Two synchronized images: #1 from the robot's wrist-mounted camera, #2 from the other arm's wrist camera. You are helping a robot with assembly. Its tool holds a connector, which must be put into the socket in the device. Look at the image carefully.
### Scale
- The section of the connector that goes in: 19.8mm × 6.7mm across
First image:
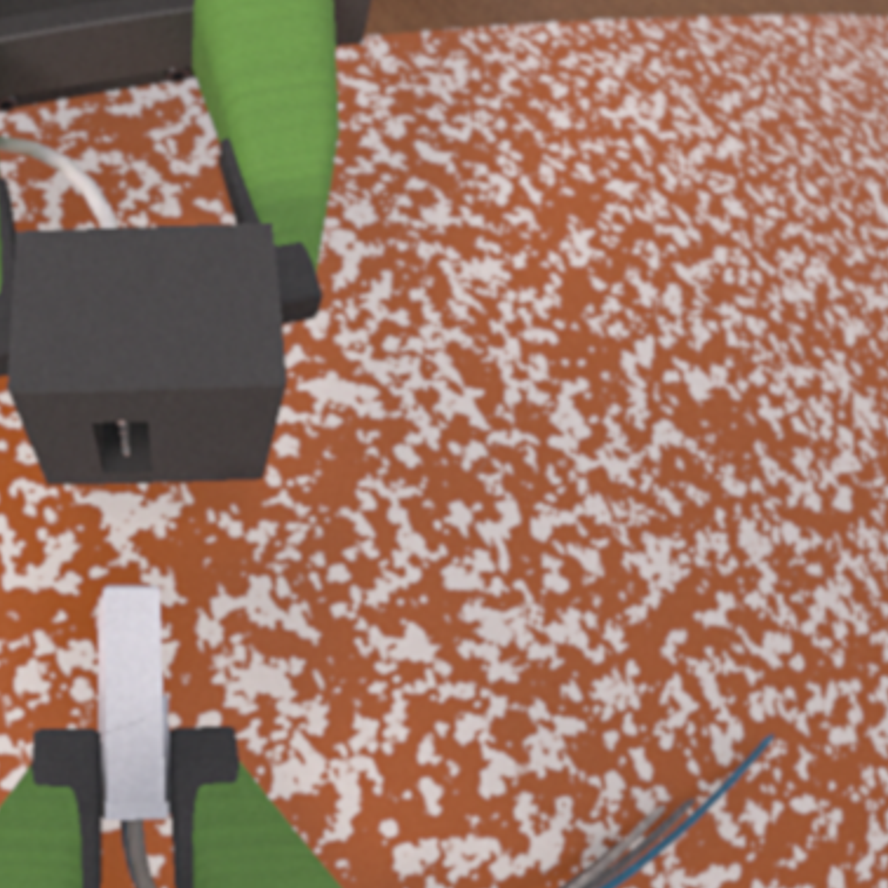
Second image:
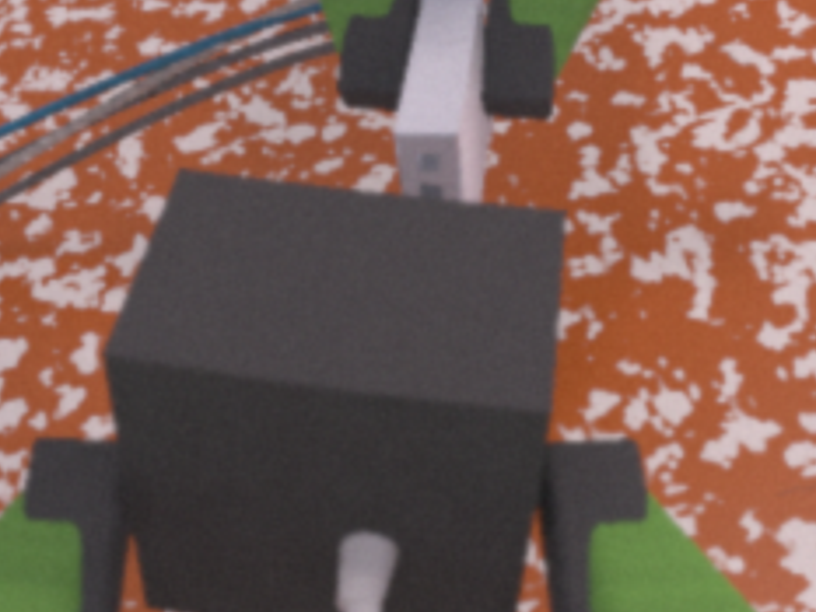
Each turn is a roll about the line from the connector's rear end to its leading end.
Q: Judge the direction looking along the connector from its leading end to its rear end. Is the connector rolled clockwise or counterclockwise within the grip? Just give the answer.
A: counterclockwise

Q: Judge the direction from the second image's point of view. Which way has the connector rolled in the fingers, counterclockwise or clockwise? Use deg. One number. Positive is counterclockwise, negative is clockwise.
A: 4

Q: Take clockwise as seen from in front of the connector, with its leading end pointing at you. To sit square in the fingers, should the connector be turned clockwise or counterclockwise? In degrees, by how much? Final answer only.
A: clockwise, 4 deg
